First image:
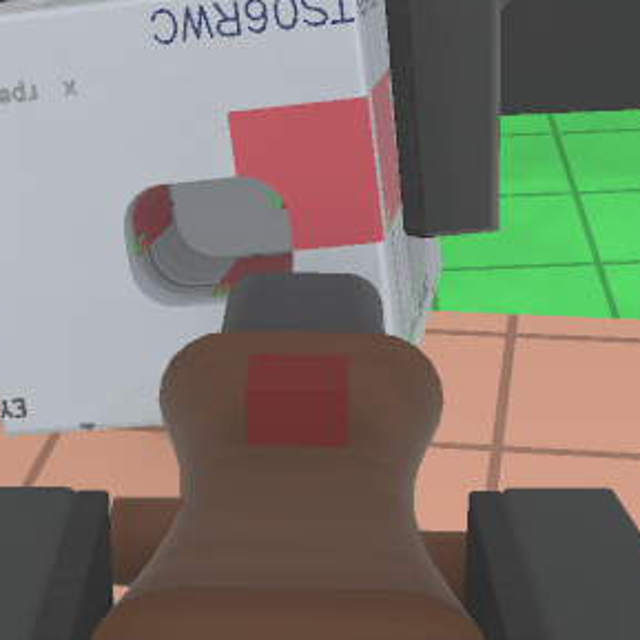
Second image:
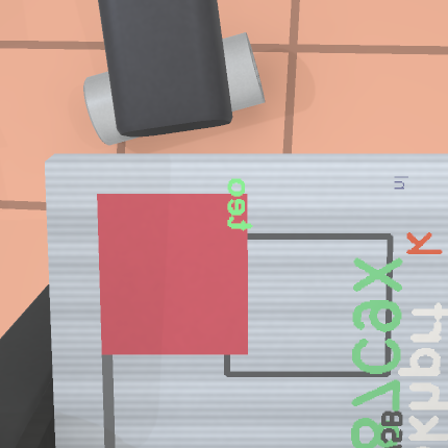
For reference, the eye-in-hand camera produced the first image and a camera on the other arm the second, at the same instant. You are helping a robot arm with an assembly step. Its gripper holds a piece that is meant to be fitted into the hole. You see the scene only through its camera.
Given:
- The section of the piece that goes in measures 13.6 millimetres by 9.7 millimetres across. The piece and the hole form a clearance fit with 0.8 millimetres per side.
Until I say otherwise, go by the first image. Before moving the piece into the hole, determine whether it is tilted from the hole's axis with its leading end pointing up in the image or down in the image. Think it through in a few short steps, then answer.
Leading end at (304, 323)
50 mm back along its center line: (292, 598)
If it were straight, that would be at (175, 568)
The difference has a component of 25.8 px down in the image
At about 15.65 px/mm, that's 25.8 / 15.65 = 1.6 mm
Its rear end leans asin(1.6 / 50) = 2° that way, so its leading end points up in the image
So: up
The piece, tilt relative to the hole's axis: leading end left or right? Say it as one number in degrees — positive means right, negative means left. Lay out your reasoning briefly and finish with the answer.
Leading end at (304, 323)
50 mm back along its center line: (292, 598)
If it were straight, that would be at (175, 568)
The difference has a component of 114.5 px right
At about 16.94 px/mm, that's 114.5 / 16.94 = 6.8 mm
Its rear end leans asin(6.8 / 50) = 8° that way, so its leading end points left
So: -8
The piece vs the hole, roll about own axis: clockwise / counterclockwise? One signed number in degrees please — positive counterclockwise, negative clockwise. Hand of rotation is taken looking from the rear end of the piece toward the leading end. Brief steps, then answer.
Across its leading end, its midline runs from (230, 323) to (378, 324)
Matched to the hole, that would run from (231, 332) to (377, 314)
So it's rolled about 8° clockwise
So: -8
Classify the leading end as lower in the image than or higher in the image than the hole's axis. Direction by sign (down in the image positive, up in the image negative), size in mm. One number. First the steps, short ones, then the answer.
Leading end at (304, 323), hole at (208, 242)
Gap along the axis ≈ 3.0 mm
Pushed straight in, it lands at (309, 314)
Its miss has a component of 67.3 px down in the image
Scale that way ≈ 10.85 px/mm
Offset = 67.3 / 10.85 = 6.2 mm
So: 6.2
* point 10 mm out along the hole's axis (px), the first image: (183, 271)
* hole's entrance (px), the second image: (241, 153)
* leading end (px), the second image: (176, 128)
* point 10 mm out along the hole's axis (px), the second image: (241, 63)
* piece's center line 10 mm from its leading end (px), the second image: (165, 46)
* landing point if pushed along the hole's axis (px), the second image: (176, 153)
